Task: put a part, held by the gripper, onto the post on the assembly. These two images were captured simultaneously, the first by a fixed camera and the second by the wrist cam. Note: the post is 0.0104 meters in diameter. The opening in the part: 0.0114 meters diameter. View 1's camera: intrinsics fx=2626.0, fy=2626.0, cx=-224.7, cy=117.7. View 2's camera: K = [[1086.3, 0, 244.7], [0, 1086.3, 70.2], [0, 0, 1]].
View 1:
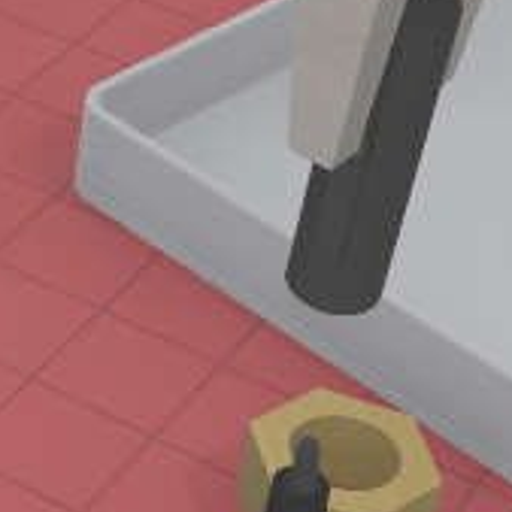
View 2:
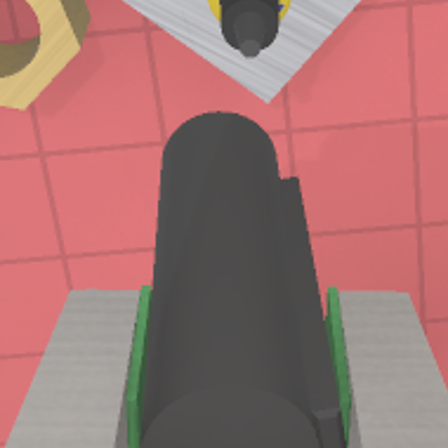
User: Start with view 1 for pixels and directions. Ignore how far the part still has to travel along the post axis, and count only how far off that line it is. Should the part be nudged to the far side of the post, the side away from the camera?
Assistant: No
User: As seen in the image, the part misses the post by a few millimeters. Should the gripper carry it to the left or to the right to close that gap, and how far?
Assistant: To the right, 1.6 mm
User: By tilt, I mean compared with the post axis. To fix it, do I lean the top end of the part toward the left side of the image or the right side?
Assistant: Left side
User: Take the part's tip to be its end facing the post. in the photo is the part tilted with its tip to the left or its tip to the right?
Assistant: left
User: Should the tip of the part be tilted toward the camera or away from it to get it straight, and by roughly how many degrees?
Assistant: Toward the camera, 3.5°
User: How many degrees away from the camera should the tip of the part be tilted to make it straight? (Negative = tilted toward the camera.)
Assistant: -3.5°
